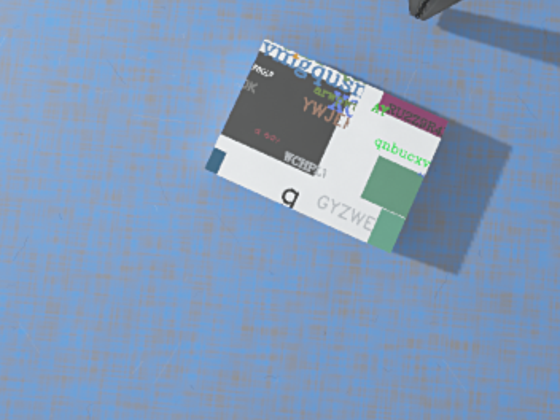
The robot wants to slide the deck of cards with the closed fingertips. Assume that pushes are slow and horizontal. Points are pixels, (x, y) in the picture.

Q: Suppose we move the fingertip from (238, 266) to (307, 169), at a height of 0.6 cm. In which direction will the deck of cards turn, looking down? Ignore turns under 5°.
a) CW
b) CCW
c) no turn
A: c
